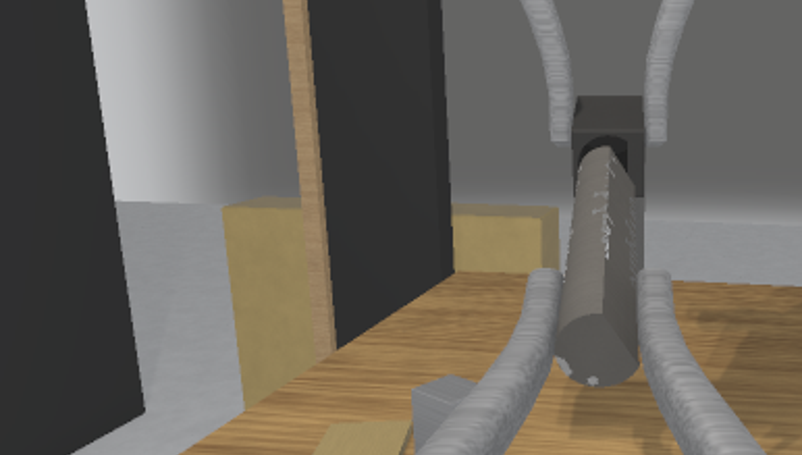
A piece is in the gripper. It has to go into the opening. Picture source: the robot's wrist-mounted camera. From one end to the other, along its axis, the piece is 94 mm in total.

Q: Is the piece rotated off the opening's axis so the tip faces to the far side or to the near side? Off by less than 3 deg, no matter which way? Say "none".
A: none
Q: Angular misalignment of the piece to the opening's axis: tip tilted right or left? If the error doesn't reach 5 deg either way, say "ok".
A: ok
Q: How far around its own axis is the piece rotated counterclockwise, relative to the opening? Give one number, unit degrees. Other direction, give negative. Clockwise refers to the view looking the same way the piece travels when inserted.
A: 30
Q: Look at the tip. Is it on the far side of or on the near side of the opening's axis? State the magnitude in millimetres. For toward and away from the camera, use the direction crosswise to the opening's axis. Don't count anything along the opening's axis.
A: 5.1 mm to the near side
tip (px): (607, 174)
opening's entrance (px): (608, 164)
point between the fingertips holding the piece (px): (600, 282)
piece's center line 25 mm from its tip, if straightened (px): (606, 208)
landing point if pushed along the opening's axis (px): (608, 150)
